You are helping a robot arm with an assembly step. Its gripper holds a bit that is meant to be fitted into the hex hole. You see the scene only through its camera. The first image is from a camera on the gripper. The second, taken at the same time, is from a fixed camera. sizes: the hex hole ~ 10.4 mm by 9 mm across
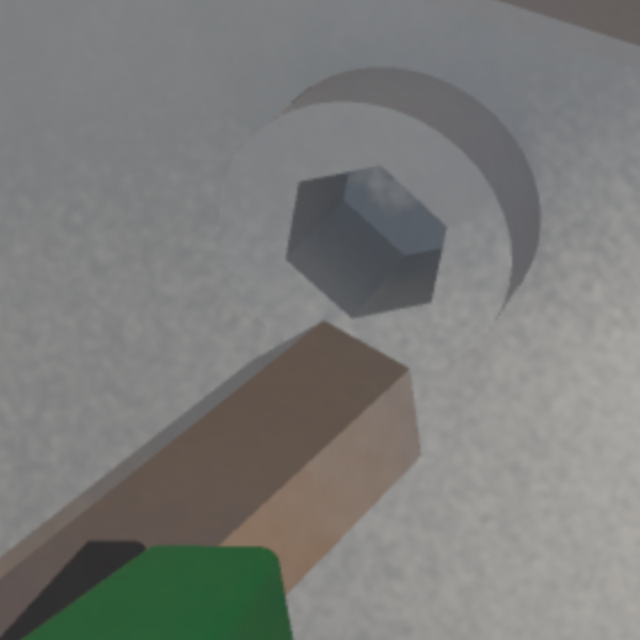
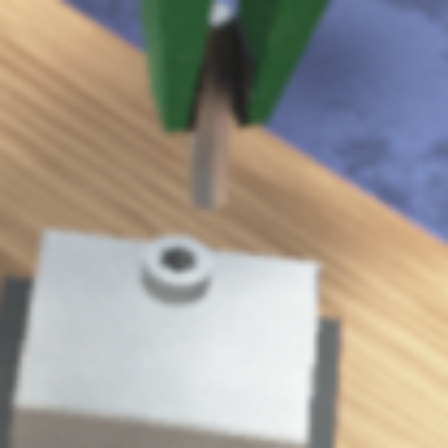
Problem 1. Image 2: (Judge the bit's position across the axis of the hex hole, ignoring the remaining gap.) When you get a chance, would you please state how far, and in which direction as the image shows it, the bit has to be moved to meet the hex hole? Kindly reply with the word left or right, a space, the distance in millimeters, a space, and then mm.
left 5.0 mm

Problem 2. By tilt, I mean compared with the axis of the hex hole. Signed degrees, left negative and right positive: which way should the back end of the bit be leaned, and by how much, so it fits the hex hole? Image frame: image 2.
+6°

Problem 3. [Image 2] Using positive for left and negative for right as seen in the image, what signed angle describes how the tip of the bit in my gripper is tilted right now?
-6°

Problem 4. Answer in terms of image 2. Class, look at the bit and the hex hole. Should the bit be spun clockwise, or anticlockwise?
clockwise

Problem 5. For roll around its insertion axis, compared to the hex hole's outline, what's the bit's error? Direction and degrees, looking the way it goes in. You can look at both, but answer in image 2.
Counterclockwise 18°

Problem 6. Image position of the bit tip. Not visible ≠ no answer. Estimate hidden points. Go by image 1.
[341, 404]

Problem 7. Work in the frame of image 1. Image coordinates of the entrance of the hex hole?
[366, 243]

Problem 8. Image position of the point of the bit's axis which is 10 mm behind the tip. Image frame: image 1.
[258, 479]

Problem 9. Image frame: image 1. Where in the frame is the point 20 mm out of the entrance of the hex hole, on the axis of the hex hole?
[254, 366]

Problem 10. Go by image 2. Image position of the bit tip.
[208, 200]

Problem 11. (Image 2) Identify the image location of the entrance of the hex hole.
[178, 259]

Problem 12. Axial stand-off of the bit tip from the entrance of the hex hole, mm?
21.5 mm

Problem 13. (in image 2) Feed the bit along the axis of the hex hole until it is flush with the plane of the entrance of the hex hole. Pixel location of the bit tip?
[198, 262]

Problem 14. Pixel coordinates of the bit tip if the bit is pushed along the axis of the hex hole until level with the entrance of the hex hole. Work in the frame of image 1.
[448, 266]

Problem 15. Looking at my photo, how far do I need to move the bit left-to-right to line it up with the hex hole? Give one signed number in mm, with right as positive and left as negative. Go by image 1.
-4.8 mm

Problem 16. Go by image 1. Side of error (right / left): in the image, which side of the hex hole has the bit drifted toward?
Right
